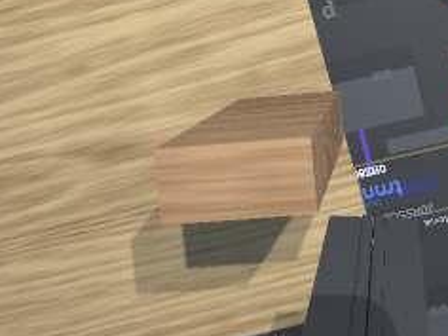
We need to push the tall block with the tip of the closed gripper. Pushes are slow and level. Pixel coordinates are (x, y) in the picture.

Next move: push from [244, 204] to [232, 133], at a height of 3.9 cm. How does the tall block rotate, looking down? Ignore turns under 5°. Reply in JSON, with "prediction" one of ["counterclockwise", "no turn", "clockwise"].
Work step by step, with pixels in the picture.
In the picture, it goes mostly up.
The center of mass is at [270, 142]. Projected to the push's height, it's at [277, 134].
The push's line passes left of the center of mass.
Pushing up, left of the center of mass, turns it clockwise.
Answer: {"prediction": "clockwise"}
